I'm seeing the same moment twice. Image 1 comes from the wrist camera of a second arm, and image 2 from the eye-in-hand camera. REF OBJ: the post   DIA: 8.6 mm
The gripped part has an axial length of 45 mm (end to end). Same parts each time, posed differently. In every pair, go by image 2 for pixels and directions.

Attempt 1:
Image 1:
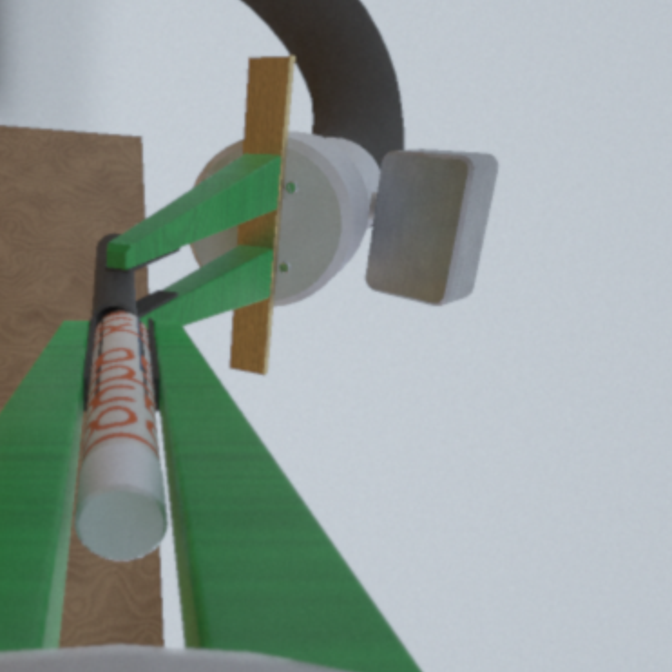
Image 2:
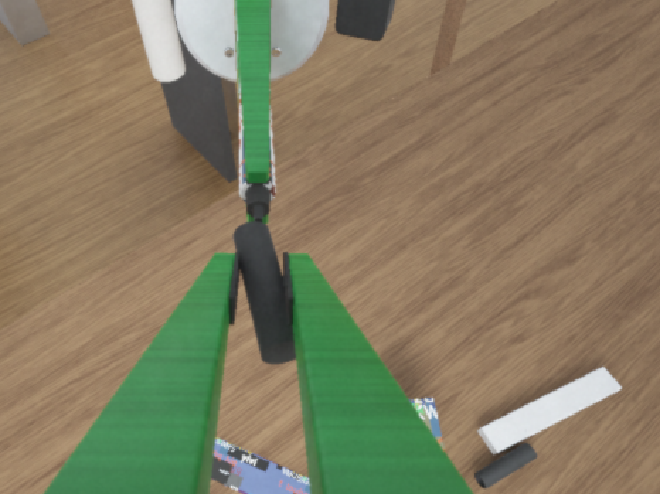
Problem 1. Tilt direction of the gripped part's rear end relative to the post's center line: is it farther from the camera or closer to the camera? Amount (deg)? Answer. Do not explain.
0.3° farther
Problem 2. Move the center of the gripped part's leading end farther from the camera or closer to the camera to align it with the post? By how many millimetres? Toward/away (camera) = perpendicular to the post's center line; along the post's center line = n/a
1.9 mm closer

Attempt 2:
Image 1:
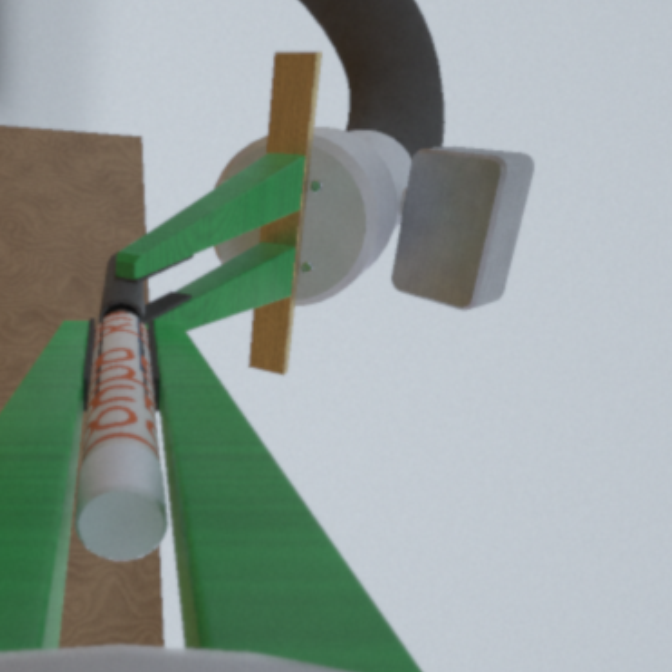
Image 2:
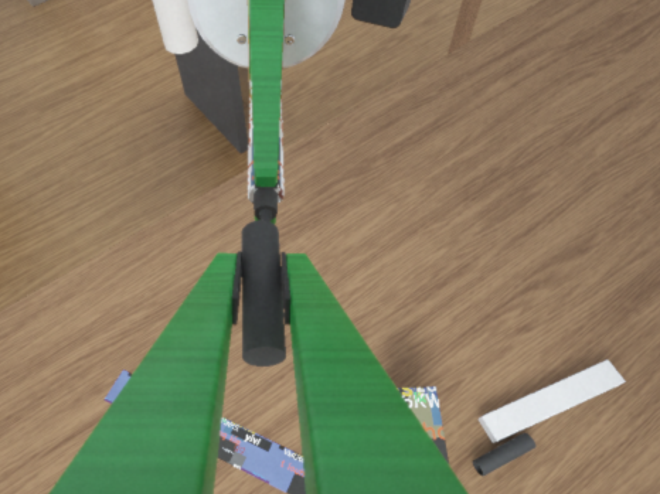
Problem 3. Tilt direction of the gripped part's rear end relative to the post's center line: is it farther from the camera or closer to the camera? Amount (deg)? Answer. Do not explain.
1.5° closer
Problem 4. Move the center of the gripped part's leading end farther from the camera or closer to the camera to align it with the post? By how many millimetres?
0.1 mm farther

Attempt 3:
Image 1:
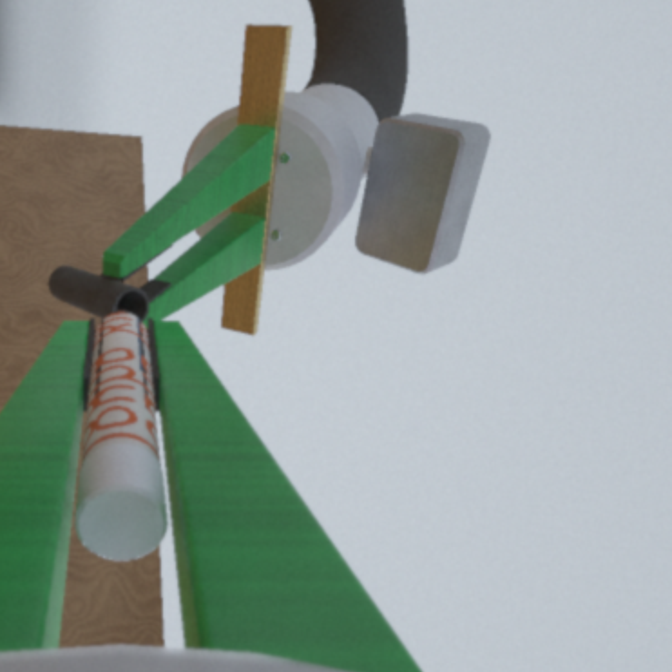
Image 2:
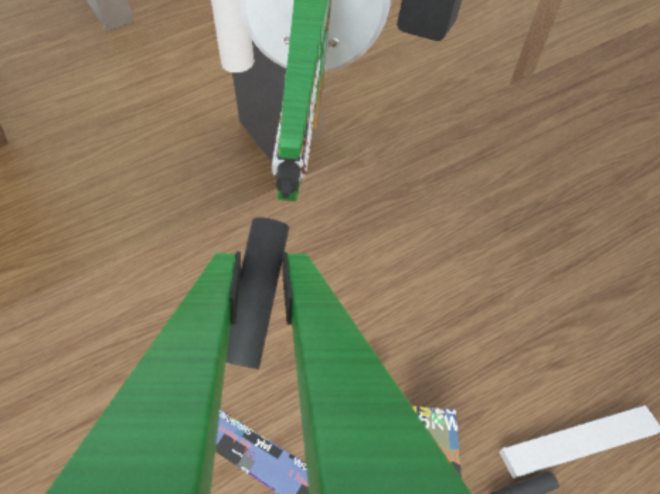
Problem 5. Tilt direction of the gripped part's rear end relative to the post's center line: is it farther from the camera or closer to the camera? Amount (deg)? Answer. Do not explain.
29.9° farther
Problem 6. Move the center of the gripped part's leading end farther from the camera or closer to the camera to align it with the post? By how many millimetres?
2.7 mm farther
